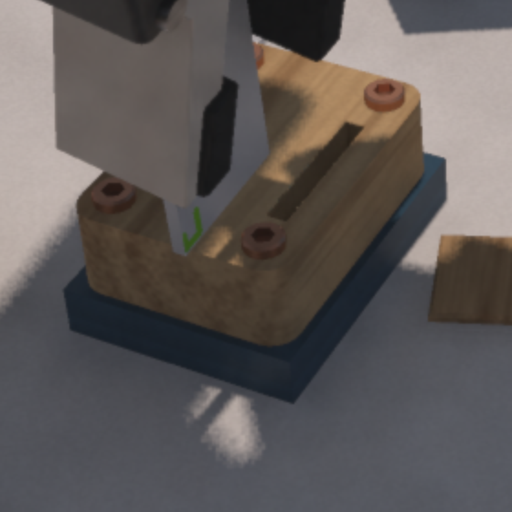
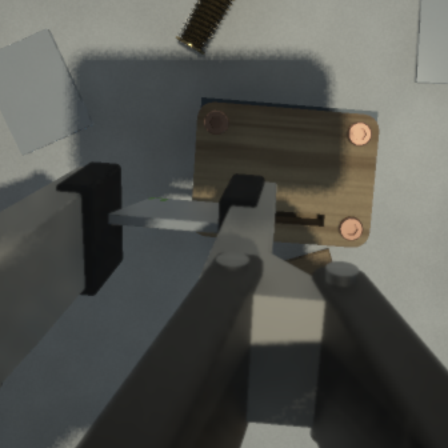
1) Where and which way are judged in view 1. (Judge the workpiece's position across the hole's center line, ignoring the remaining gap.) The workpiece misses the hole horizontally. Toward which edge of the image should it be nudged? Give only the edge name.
right
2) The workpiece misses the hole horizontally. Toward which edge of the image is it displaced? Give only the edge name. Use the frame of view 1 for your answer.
left
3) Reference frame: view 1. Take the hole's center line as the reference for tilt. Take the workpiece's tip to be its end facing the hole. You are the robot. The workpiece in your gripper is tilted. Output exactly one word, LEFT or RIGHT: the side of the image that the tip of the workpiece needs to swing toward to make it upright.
LEFT
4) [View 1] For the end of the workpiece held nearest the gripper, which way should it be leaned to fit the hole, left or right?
right
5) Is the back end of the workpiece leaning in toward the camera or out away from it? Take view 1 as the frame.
toward
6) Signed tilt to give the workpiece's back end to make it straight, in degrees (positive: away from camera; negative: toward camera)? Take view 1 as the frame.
+2°
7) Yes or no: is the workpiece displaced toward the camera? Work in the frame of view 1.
Yes
